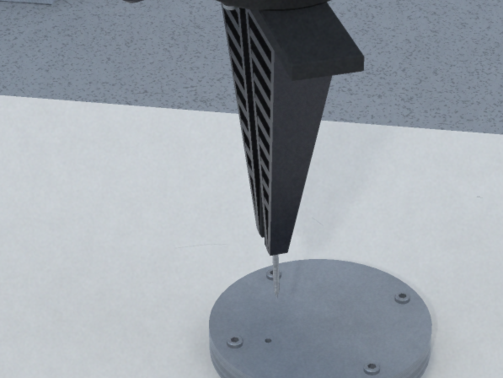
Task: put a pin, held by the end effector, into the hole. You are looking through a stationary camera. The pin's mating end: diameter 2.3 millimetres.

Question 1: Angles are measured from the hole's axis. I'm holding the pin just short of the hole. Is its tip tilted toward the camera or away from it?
Toward the camera.
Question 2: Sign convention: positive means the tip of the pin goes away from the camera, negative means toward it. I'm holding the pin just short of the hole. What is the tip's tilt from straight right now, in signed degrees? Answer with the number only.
-16
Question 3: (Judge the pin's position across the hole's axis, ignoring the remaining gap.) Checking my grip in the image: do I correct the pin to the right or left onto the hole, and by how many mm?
Left, 3 mm
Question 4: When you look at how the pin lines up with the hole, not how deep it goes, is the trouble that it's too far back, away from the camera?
No
